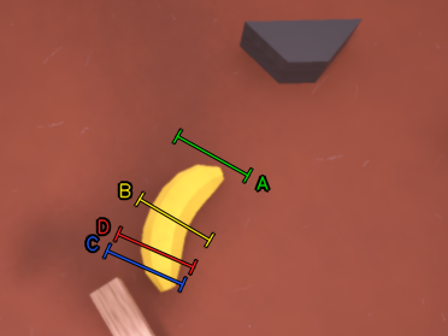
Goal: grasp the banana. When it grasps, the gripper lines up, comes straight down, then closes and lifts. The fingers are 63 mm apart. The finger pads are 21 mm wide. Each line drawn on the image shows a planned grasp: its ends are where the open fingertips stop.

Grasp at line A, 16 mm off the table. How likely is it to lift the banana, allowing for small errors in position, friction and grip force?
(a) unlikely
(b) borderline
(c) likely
a
